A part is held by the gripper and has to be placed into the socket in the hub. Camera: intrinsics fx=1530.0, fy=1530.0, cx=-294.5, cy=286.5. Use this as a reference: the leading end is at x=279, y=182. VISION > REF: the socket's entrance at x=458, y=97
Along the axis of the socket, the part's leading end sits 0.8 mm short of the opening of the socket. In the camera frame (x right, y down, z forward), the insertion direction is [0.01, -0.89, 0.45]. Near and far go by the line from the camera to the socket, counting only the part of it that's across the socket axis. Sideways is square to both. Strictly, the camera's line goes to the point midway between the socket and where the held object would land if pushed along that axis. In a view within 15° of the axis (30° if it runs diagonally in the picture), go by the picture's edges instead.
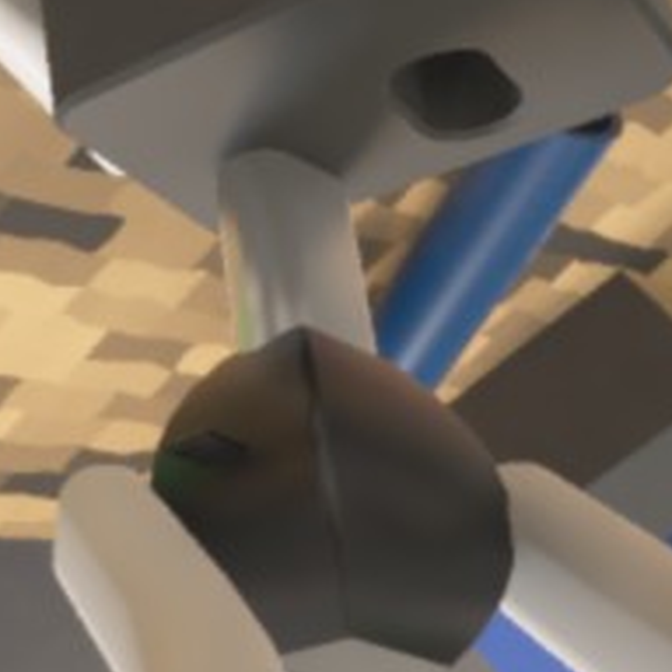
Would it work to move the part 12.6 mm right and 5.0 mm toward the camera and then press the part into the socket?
No. Tilt the part's back end 3° away from the camera, pivoting on its leading end. Roll it 12° clockwise, as seen from its back end. Then make that move, and slide it straight in.
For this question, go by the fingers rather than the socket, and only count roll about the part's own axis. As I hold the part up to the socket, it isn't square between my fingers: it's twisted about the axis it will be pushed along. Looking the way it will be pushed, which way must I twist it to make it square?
Counterclockwise
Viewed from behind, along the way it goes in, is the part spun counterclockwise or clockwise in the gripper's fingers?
clockwise
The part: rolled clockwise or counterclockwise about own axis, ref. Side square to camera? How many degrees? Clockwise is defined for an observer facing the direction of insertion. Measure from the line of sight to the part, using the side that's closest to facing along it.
counterclockwise, 35°
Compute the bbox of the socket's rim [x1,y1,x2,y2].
[390, 54, 524, 138]
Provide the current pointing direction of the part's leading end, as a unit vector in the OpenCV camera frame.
[0.05, -0.87, 0.49]
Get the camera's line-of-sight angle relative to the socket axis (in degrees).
60°
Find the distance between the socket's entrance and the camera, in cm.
11.8 cm
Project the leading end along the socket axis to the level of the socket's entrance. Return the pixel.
x=278, y=172
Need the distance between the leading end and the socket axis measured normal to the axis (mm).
13.5 mm
